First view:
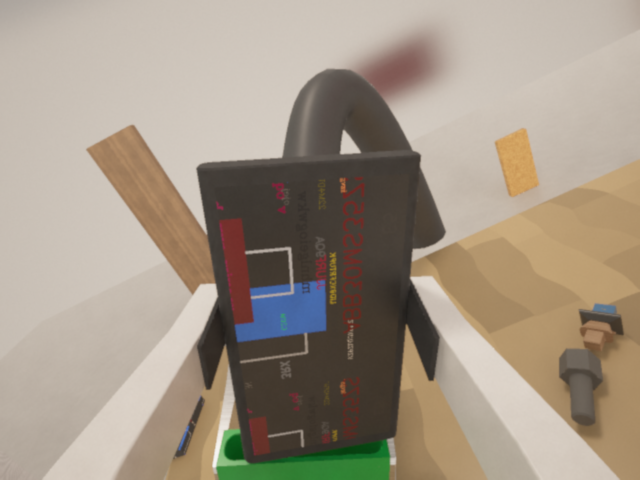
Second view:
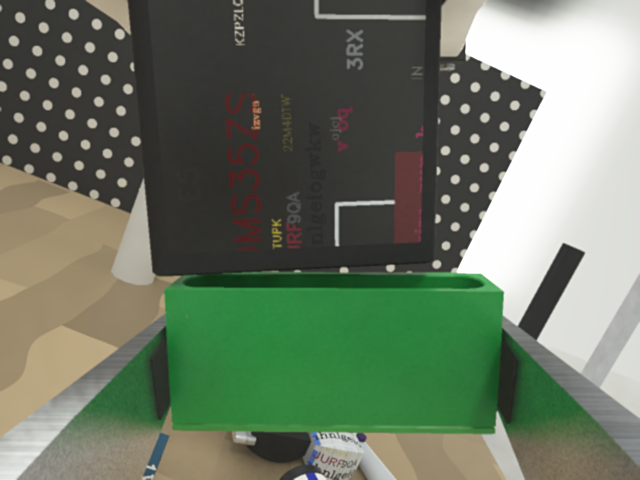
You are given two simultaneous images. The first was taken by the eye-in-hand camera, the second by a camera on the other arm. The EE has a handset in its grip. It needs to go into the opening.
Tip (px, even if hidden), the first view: [322, 441]
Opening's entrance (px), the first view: [303, 442]
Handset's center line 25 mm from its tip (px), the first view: [320, 396]
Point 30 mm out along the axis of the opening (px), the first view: [298, 391]
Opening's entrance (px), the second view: [332, 280]
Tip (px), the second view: [297, 265]
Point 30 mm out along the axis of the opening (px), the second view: [332, 141]
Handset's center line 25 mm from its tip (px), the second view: [294, 151]
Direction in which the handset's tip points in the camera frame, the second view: [0.02, 0.98, 0.20]
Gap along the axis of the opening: 3 mm
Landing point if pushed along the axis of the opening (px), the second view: [297, 278]
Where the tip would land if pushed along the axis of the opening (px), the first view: [322, 446]
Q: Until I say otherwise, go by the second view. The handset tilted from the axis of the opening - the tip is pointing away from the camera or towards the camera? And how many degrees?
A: 2° away
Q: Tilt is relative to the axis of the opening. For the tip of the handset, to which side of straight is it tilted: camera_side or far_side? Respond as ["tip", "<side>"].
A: ["tip", "far_side"]
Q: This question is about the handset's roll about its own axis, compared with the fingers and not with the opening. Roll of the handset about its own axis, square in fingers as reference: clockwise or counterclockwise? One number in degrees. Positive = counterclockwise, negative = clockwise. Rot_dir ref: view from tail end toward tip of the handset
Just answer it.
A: 8
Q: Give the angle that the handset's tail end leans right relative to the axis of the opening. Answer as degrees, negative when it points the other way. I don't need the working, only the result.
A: -1
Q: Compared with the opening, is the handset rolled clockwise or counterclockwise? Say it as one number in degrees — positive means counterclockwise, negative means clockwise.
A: 8
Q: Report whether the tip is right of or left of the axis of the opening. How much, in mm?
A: 8 mm left
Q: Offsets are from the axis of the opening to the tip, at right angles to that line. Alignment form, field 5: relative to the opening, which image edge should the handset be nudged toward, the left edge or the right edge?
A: Right edge
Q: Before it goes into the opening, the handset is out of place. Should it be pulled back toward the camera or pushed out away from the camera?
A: Pulled back
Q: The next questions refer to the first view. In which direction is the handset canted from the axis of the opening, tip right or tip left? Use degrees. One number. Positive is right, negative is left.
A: -1
